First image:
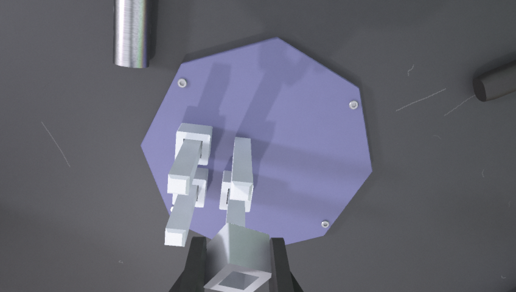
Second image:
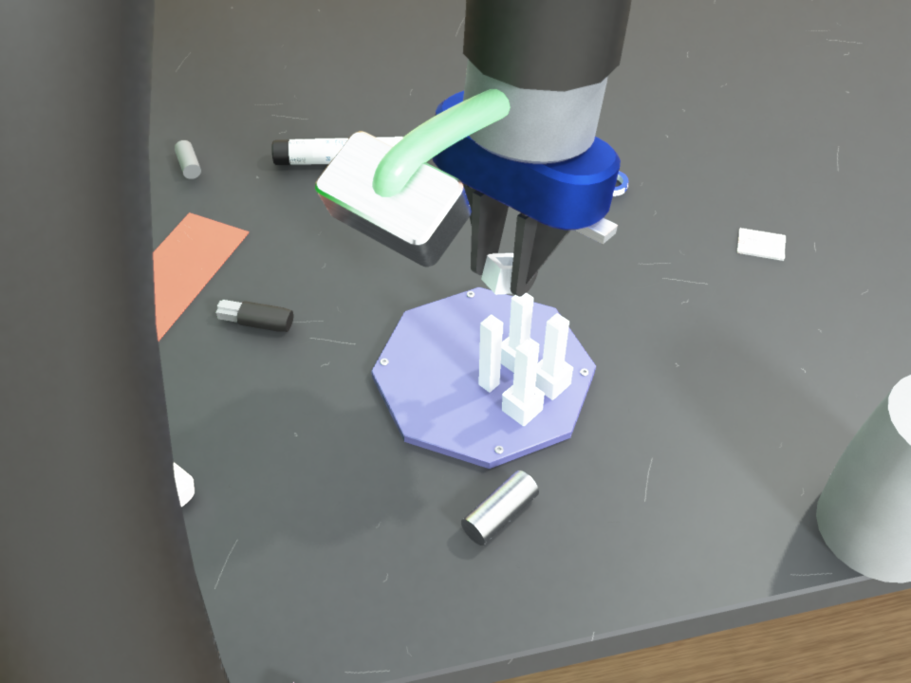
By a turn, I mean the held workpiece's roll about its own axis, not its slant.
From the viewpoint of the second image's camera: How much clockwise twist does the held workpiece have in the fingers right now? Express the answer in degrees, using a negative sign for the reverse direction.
30

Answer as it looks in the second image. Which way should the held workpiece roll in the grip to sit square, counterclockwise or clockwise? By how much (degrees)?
Counterclockwise, 30 deg

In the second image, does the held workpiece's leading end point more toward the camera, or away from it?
Away
